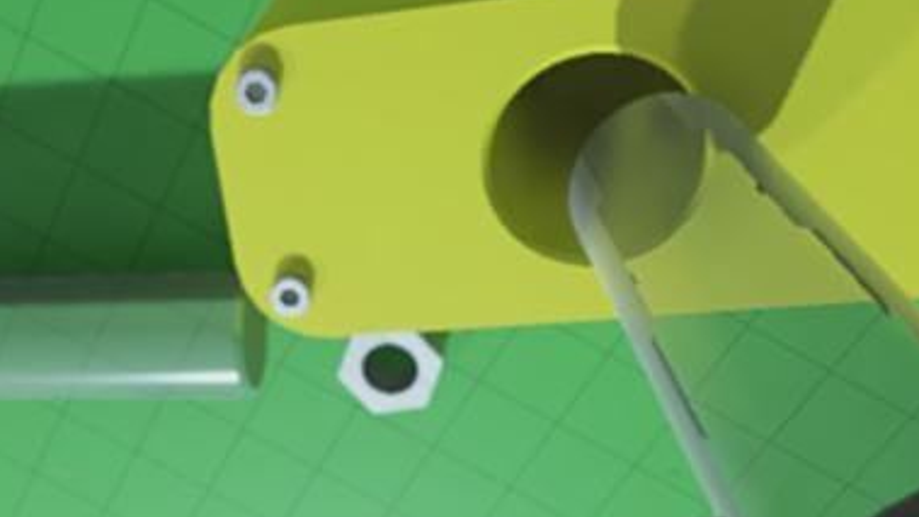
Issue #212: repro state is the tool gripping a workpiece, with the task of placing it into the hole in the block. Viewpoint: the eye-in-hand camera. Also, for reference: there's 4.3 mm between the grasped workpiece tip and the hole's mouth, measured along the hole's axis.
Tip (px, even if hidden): [660, 183]
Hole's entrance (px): [595, 160]
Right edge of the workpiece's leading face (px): [744, 179]
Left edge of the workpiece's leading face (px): [577, 187]
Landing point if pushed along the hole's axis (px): [660, 166]
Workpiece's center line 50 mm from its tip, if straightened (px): [650, 460]
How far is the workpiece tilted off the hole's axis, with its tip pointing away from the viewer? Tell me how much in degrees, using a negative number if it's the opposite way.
6
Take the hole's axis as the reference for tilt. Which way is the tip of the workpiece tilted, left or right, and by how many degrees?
Left, 11 degrees
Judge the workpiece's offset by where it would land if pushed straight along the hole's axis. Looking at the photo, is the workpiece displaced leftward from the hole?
No
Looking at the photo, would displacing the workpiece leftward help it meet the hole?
Yes
